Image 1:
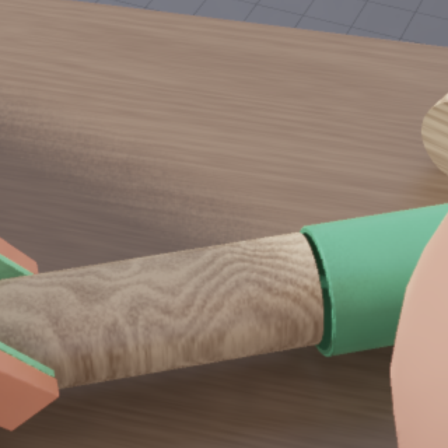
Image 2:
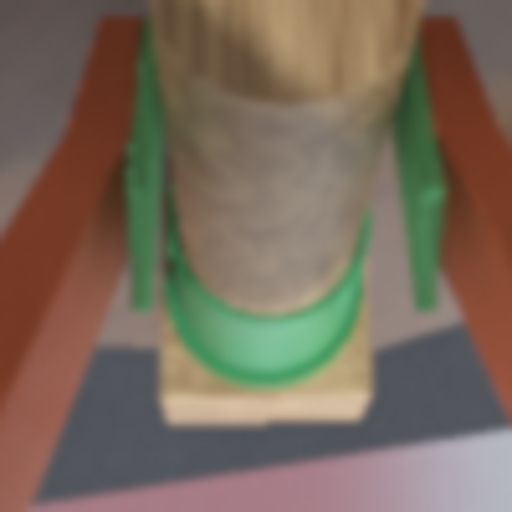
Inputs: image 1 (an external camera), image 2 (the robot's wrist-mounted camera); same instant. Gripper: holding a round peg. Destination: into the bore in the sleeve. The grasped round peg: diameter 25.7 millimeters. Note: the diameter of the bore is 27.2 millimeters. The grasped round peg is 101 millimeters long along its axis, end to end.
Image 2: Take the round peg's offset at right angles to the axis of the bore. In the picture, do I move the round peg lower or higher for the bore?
Move it higher in the picture.
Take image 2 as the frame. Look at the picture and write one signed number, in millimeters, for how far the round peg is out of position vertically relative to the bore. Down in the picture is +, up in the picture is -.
+1.4 mm
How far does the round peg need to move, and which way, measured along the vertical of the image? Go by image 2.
1.4 mm toward the top
